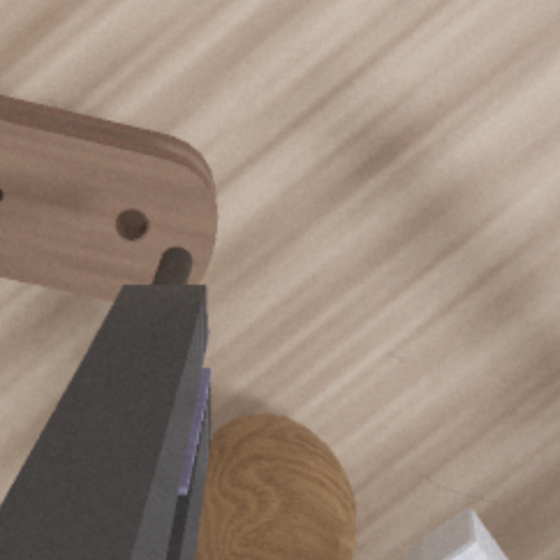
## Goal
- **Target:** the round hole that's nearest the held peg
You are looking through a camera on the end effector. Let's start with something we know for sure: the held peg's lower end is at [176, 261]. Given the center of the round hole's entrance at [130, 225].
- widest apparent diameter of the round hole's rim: 32 px
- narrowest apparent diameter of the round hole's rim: 30 px
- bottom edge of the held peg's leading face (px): [177, 276]
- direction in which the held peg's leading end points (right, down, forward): [0.02, -0.37, 0.93]
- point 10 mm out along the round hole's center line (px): [127, 243]

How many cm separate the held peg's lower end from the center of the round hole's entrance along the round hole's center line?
Hard to tell when looking along the axis: roughly 1.4 to 3.3 cm. A side view would help.
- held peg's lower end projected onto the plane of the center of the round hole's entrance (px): [178, 223]

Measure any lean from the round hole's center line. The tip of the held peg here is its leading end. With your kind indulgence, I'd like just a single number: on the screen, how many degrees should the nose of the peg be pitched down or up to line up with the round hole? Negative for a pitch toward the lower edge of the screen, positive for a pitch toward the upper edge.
-7°

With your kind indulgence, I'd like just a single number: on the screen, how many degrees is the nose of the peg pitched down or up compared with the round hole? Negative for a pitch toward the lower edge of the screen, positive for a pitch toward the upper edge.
+7°

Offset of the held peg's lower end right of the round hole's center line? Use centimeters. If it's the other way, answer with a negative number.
0.7

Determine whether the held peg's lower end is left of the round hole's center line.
no
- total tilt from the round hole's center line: 10°
